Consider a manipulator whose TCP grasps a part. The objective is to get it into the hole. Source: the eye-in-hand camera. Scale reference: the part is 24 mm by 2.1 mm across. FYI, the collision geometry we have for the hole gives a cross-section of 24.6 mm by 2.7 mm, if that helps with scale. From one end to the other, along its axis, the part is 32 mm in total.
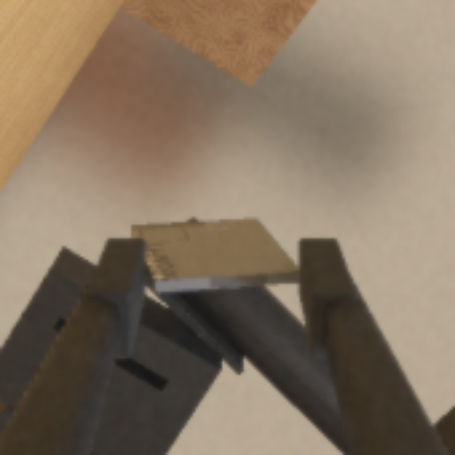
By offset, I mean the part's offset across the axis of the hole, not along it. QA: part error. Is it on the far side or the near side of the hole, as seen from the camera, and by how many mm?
Near side, 29 mm
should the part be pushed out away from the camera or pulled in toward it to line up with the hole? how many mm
pushed out away from the camera, 29 mm
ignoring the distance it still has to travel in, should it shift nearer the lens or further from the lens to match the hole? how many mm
further from the lens, 29 mm
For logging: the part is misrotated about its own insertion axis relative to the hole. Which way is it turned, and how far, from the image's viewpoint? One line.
counterclockwise 32 degrees
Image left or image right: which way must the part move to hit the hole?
Image left
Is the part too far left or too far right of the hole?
right
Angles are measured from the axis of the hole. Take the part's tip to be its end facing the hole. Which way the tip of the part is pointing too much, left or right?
It points too much to the left.
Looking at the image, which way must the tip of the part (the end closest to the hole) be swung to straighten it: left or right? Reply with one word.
right
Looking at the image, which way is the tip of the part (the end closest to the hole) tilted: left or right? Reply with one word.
left
